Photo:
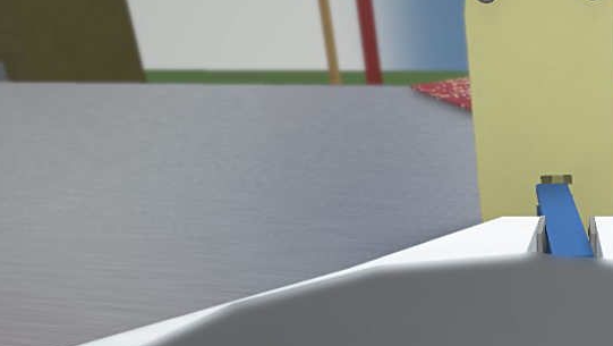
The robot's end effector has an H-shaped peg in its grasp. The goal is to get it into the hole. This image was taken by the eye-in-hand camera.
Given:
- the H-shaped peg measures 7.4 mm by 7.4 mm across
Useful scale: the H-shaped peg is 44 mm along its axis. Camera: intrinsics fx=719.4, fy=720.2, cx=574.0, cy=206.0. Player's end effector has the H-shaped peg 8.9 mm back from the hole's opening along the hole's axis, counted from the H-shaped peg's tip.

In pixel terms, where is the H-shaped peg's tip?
[551, 198]
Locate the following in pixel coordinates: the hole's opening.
[556, 189]
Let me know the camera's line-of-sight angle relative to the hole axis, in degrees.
19°
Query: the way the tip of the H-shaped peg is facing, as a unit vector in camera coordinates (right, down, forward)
[-0.12, -0.32, 0.94]
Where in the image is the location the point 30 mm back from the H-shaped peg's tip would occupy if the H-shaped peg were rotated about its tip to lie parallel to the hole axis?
[547, 250]
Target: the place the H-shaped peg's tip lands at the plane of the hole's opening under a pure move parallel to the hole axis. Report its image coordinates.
[552, 186]
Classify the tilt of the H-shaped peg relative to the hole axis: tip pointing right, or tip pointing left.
left
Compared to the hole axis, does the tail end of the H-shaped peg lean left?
no
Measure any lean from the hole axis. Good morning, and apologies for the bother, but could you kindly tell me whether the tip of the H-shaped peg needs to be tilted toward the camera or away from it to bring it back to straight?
Toward
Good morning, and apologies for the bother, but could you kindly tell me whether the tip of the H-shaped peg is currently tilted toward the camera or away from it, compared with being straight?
Away
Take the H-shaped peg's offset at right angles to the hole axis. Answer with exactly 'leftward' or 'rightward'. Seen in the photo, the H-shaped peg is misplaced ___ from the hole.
leftward
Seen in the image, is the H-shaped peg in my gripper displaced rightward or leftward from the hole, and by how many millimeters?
Leftward, 1 mm
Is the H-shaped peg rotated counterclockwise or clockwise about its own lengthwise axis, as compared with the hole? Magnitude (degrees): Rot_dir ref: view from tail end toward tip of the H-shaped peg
clockwise, 2°
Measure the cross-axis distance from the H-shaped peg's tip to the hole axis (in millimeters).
1 mm
